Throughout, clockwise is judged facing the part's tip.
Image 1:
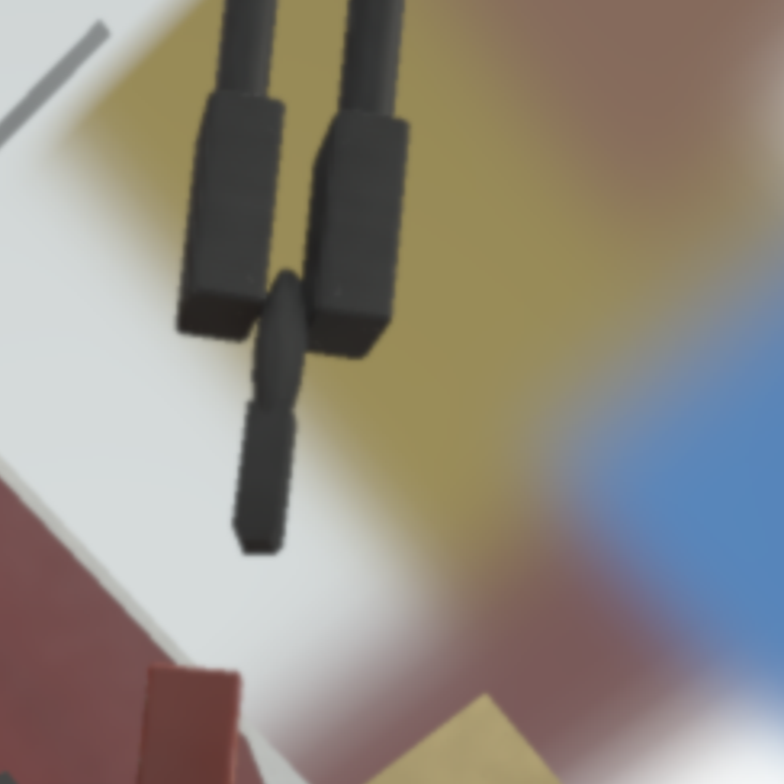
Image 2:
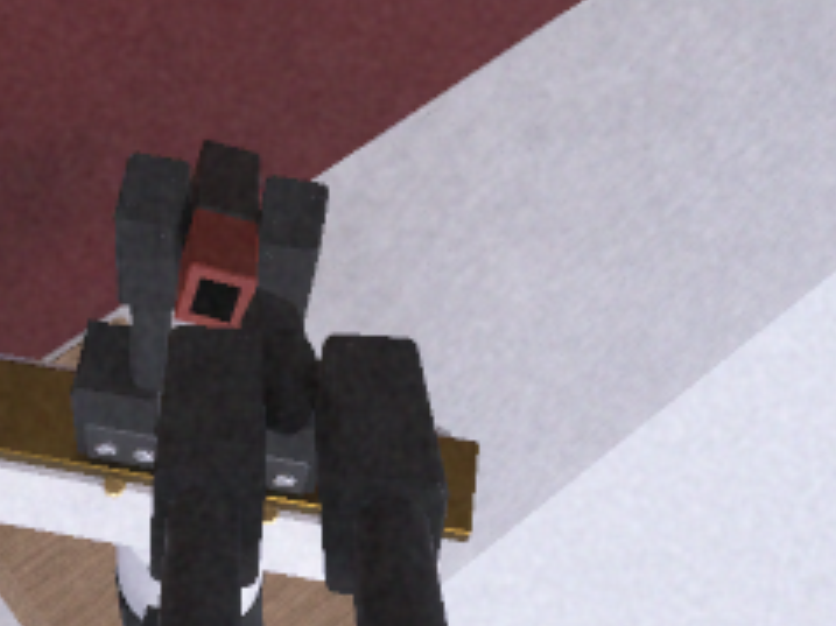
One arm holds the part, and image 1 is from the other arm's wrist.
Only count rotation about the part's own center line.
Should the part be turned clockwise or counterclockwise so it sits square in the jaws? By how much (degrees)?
23 degrees clockwise
